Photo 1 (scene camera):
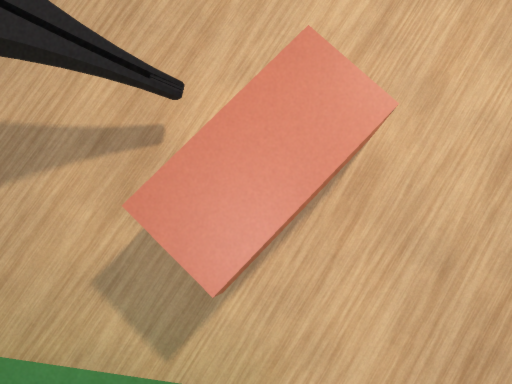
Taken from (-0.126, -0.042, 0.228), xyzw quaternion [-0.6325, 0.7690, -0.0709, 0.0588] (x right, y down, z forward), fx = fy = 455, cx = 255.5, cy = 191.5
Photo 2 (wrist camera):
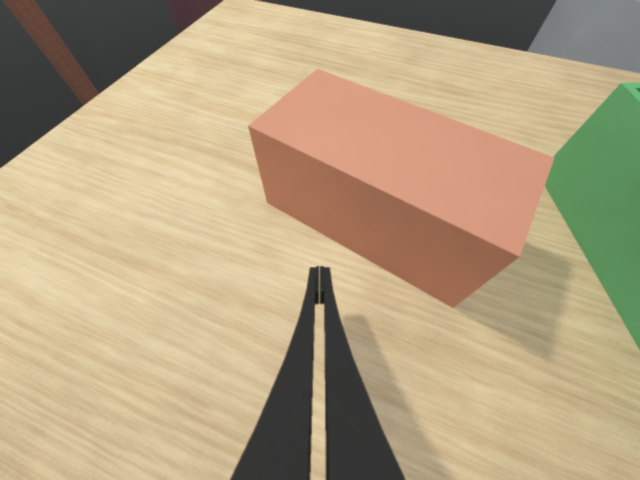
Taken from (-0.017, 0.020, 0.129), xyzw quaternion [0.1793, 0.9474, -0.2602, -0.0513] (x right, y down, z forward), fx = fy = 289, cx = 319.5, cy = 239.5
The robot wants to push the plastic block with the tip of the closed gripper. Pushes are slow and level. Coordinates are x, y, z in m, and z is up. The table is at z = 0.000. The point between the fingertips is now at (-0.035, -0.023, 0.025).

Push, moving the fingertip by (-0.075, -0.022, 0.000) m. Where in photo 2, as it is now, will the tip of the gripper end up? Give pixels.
(448, 180)

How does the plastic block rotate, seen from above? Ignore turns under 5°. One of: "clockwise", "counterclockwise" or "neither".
counterclockwise
